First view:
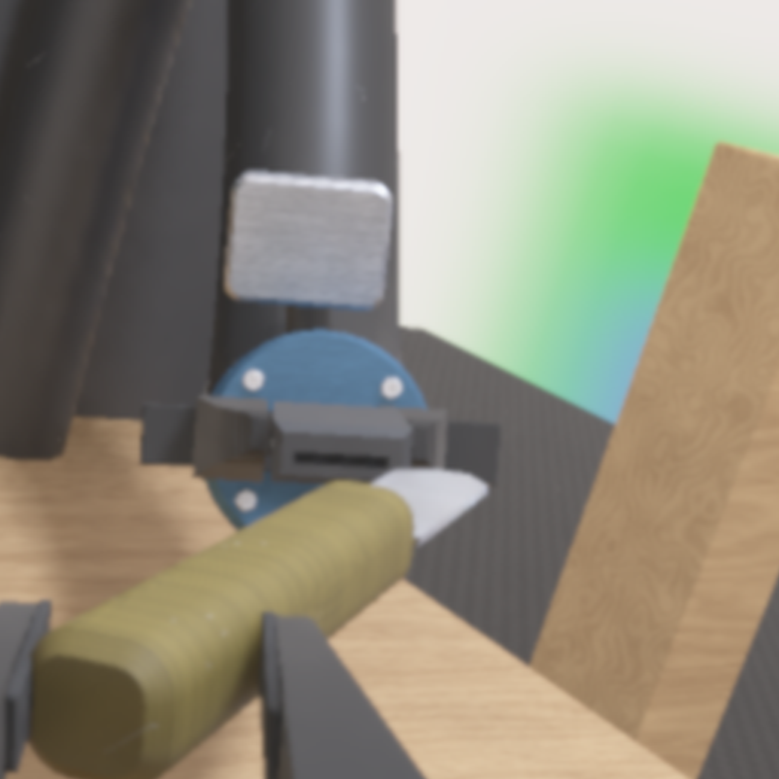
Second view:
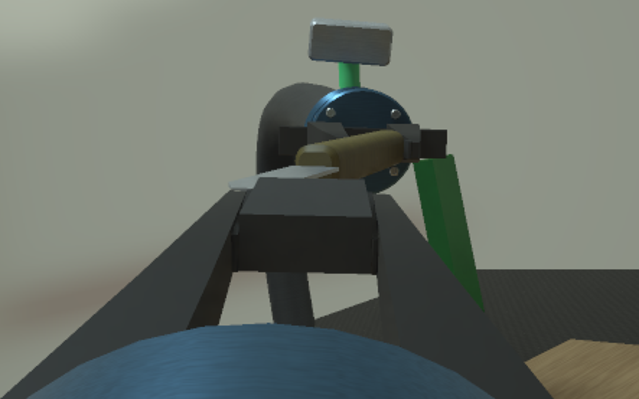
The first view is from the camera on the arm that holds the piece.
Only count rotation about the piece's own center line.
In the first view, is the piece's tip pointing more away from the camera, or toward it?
Away
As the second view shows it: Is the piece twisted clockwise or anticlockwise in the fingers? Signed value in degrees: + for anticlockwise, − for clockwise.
2
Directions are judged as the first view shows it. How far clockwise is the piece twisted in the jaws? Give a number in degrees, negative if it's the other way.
2
